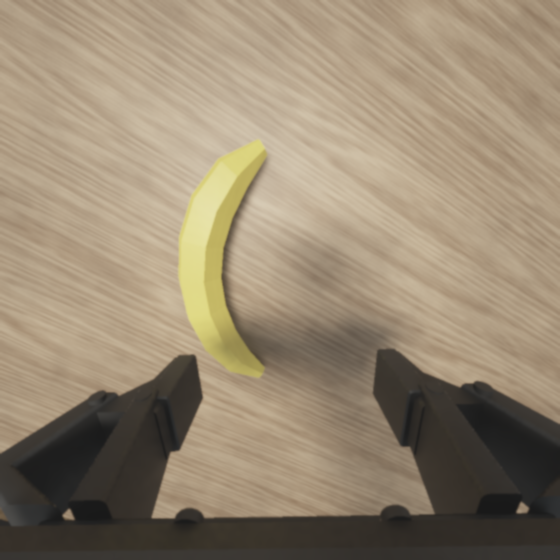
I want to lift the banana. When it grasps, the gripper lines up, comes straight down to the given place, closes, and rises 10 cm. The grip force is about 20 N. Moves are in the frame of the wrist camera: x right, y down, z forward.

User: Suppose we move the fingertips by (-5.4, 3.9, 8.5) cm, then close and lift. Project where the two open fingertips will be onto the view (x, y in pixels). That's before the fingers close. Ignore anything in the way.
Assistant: (175, 375) and (265, 373)

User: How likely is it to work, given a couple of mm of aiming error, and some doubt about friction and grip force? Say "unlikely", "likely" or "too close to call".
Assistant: unlikely
